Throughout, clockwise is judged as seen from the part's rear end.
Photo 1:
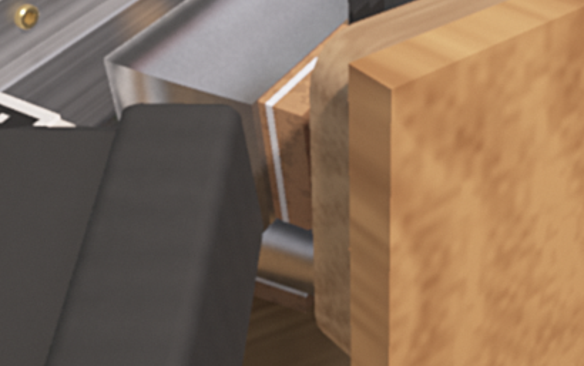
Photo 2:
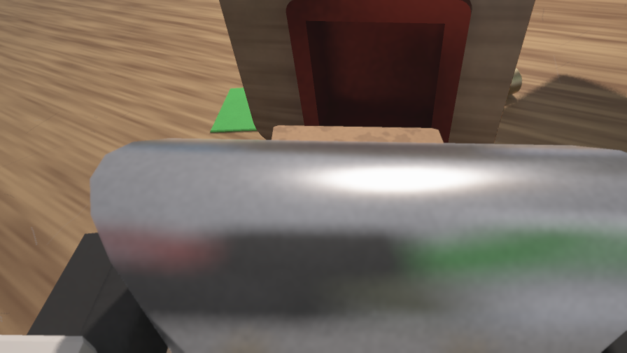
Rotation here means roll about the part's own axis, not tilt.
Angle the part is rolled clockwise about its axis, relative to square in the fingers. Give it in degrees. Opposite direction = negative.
0

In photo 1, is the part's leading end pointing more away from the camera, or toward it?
toward
